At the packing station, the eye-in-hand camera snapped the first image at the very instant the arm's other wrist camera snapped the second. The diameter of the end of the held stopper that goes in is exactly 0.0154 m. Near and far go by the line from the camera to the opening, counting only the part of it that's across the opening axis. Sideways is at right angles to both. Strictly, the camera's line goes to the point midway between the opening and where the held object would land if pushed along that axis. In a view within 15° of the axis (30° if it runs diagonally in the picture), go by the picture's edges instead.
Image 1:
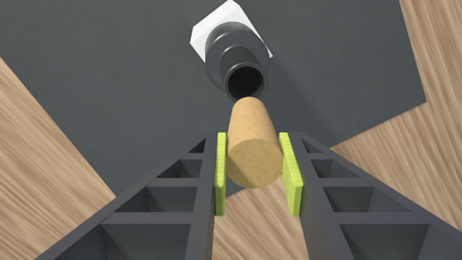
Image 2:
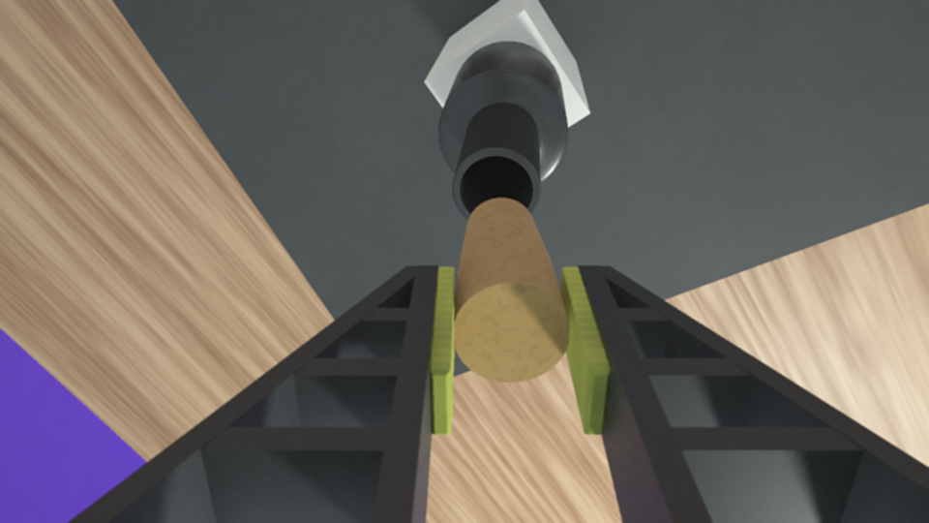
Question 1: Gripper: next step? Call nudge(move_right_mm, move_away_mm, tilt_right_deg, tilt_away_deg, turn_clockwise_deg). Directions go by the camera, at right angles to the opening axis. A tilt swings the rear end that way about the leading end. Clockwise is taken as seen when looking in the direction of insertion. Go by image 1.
nudge(2.9, -2.2, 5, 0, 0)
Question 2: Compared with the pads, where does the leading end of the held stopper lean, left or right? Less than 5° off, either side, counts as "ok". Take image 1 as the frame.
ok
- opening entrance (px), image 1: (246, 84)
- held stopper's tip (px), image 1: (248, 112)
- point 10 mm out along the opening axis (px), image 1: (248, 91)
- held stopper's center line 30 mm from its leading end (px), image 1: (253, 153)
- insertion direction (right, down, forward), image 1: [-0.08, -0.41, 0.91]
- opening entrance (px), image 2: (496, 190)
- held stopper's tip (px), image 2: (500, 229)
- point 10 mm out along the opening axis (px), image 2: (494, 209)
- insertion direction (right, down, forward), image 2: [0.08, -0.47, 0.88]
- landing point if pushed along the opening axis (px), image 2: (505, 178)
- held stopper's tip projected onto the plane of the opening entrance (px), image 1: (241, 91)
